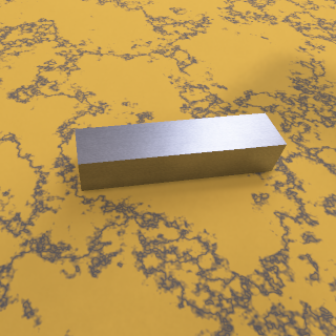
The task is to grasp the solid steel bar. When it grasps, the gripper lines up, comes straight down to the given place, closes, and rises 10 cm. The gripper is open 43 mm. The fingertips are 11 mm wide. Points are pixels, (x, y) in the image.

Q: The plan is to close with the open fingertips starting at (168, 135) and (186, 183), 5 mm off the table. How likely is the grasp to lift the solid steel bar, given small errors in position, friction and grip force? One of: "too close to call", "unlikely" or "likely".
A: likely
